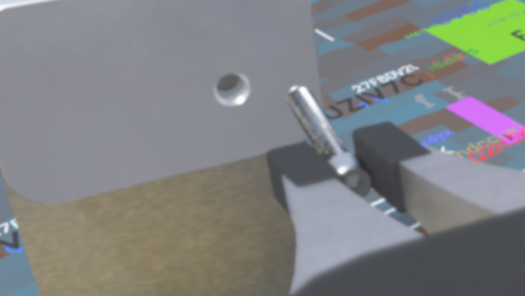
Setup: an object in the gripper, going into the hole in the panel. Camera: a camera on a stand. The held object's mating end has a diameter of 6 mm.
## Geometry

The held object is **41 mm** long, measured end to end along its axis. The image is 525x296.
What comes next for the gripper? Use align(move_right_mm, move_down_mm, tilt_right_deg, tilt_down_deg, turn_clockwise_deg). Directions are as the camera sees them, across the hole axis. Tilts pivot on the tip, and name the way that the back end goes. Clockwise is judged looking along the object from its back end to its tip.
align(-12.3, 0.8, 3, 0, 0)

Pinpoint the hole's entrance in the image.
[232, 89]

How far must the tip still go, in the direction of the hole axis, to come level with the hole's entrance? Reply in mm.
12.4 mm

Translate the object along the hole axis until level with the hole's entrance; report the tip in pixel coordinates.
[282, 73]
